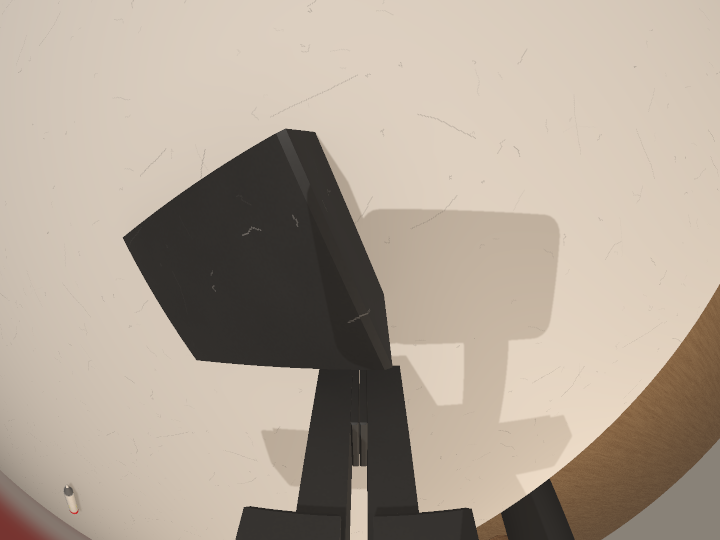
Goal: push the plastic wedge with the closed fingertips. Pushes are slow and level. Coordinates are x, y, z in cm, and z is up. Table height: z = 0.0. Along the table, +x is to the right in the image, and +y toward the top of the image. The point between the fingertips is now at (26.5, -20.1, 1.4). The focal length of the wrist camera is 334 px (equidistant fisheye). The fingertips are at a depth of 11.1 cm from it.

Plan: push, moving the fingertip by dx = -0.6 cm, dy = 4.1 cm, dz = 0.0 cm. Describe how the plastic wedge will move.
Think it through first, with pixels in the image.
The push goes from (360, 386) to (340, 279).
In the image, it goes mostly up.
The center of mass is at (259, 265).
The push's line passes right of the center of mass.
Pushing up, right of the center of mass, turns it counterclockwise.
Answer: It slides, and turns counterclockwise by about 25° (seen from above).
